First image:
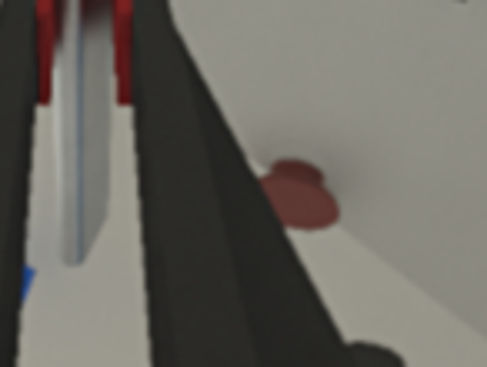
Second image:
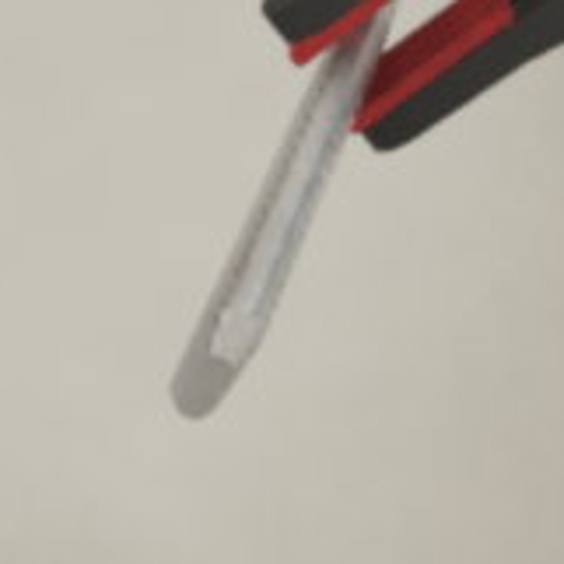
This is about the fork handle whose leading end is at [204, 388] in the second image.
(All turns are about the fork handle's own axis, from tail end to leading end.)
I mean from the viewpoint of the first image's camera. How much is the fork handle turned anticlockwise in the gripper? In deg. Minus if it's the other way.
-24
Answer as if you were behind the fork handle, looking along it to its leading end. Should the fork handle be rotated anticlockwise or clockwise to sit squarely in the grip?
Anticlockwise
